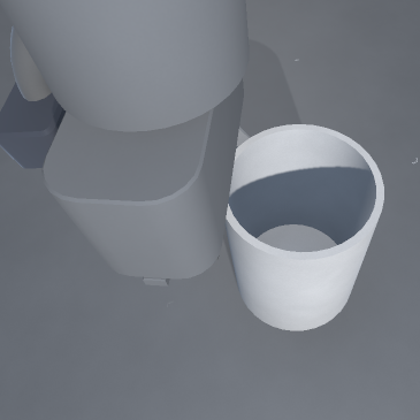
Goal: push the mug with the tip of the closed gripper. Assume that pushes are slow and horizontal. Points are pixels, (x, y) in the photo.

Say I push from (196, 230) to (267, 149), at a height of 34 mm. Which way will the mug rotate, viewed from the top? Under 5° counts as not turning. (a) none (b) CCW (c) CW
c
